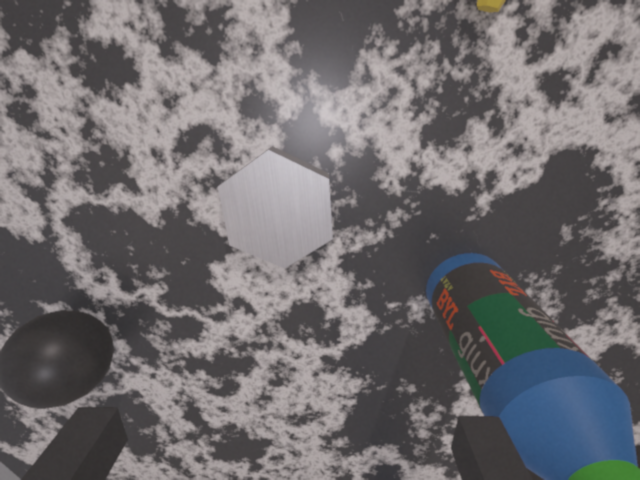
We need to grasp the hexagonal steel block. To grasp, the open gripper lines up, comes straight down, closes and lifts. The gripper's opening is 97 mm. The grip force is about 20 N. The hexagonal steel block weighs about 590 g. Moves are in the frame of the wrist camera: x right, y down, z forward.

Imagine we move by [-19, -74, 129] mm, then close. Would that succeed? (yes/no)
yes
